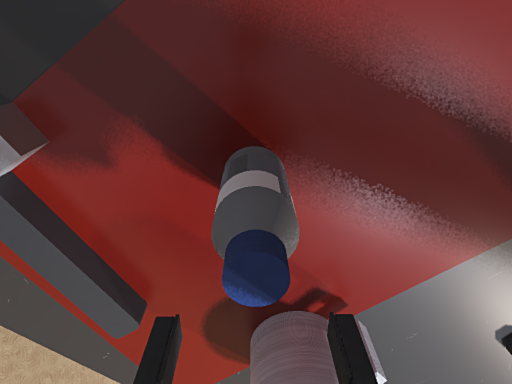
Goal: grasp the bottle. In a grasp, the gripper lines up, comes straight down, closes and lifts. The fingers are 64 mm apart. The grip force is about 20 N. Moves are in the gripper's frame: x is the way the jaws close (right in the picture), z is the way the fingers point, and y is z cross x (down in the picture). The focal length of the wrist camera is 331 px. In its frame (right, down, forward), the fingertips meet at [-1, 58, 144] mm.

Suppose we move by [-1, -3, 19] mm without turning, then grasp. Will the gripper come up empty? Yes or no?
Yes

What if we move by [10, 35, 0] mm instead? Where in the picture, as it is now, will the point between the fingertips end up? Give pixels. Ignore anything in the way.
[276, 378]

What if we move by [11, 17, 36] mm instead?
[274, 296]
